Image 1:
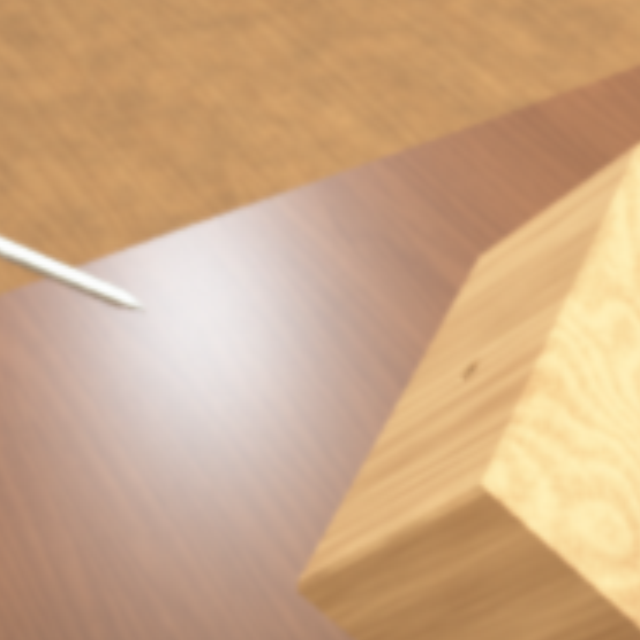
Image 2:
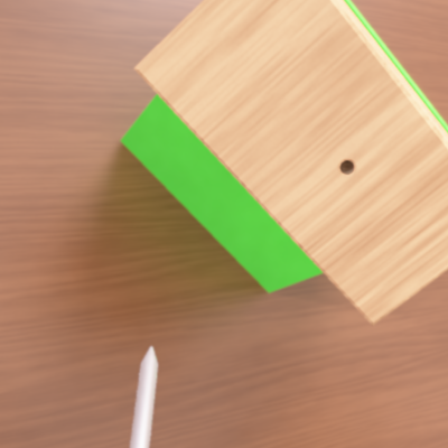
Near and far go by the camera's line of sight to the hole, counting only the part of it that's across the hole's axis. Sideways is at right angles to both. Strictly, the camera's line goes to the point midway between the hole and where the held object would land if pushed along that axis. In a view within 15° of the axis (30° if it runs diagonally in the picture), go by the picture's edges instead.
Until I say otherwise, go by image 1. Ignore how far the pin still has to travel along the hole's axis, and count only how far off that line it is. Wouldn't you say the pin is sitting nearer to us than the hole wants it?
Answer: No
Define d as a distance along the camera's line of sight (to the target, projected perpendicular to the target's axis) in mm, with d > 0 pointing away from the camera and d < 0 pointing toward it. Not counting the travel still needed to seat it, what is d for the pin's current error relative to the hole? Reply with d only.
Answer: 34
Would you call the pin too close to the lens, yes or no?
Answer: No
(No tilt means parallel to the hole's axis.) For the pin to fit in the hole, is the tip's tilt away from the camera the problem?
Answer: Yes
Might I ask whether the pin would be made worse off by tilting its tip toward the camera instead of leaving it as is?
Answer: No
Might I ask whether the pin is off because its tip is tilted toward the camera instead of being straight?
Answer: No
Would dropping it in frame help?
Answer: No
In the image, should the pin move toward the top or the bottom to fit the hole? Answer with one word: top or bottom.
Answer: top
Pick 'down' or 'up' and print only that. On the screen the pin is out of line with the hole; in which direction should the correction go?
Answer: up
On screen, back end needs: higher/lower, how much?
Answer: Higher, 17°
